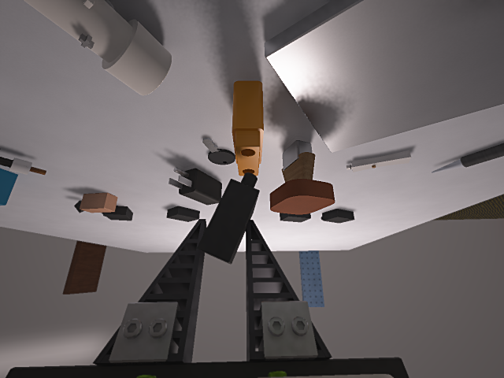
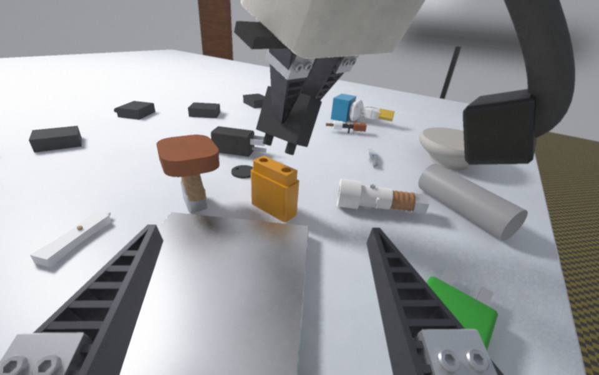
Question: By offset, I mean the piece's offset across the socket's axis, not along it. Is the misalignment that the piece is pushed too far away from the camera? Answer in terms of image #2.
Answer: No
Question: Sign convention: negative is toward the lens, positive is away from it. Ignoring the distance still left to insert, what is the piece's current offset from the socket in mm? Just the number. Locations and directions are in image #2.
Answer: -3.2
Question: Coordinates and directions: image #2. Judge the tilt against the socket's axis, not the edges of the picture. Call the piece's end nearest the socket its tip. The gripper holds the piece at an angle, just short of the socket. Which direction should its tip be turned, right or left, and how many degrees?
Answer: Right, 15 degrees
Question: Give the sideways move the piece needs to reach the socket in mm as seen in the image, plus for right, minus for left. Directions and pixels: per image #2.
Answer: -1.7 mm
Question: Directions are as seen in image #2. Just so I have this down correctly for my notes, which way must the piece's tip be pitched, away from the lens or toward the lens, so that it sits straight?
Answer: Away
